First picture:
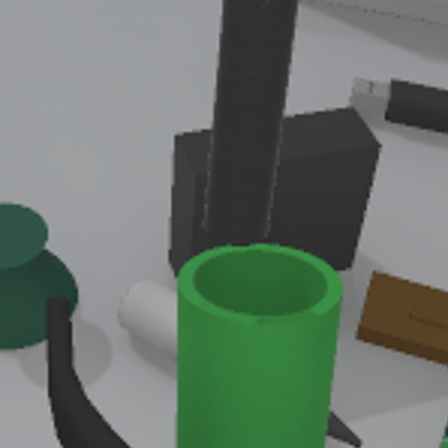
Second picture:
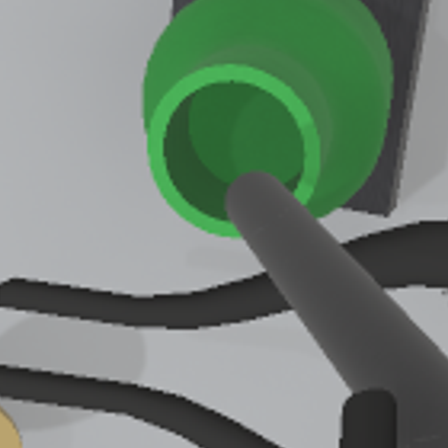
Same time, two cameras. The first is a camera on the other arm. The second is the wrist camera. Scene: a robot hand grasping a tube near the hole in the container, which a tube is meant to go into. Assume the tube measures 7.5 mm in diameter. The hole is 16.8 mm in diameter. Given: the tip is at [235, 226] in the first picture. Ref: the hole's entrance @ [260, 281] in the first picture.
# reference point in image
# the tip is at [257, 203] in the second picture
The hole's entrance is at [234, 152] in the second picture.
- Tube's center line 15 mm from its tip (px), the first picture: [248, 113]
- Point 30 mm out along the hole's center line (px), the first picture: [271, 45]
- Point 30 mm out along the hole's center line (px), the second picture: [211, 184]
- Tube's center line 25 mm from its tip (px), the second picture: [283, 234]
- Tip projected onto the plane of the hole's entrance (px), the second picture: [263, 192]
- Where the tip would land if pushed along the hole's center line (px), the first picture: [233, 298]
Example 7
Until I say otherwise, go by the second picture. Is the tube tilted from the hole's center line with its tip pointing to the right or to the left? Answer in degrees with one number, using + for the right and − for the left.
-10.3
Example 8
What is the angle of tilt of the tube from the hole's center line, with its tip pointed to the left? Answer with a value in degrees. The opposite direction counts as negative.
10.3
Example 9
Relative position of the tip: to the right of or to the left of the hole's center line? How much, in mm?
3.1 mm right
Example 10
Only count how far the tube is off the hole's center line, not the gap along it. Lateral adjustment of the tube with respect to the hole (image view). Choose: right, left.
Left
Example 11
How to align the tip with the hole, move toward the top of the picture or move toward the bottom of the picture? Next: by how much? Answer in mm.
4.8 mm up
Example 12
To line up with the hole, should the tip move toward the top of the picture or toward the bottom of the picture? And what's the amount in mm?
4.8 mm up
